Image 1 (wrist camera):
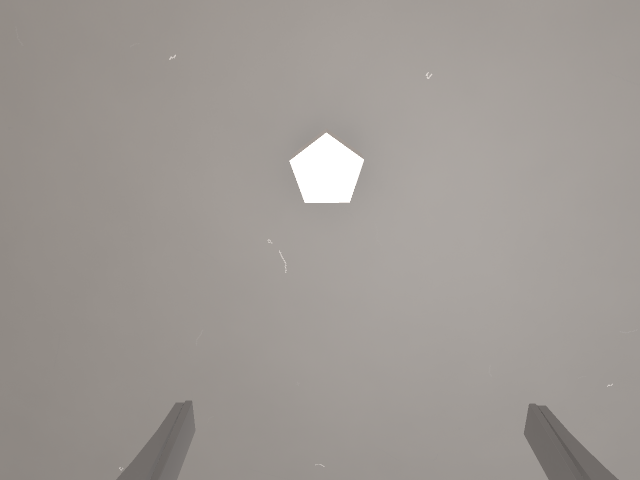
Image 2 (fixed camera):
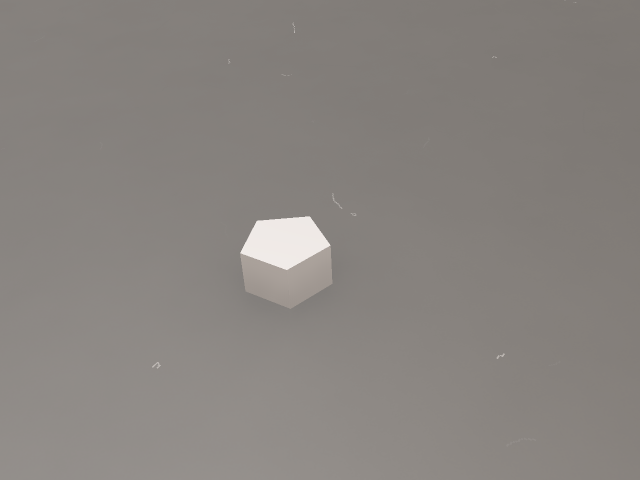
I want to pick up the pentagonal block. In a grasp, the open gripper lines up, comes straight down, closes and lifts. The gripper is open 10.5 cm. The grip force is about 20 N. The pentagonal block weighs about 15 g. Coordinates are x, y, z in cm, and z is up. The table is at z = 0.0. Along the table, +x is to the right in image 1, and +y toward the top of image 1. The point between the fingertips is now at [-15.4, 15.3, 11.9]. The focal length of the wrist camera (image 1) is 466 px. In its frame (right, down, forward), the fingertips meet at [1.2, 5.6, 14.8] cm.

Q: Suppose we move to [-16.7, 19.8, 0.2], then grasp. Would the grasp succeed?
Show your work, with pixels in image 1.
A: Open fingertips: [223, 192] and [424, 192]
Their height above the table: 0.2 cm
Way in: clear.
The fingers overlap it by 1.8 cm from their tips.
Width at the pads: 2.5 cm
Once gripped, the pads press on it about 20° from head-on.
Weight: about 15 g
Center of mass: [326, 168], 1.3 cm horizontally from the middle of where it's gripped
The pads can hold that.
Answer: Yes.

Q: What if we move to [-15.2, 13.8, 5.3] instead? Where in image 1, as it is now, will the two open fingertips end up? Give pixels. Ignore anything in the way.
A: [240, 345] and [468, 346]

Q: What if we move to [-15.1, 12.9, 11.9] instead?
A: [210, 473] and [525, 476]

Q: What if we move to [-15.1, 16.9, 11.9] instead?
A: [201, 372] and [545, 374]
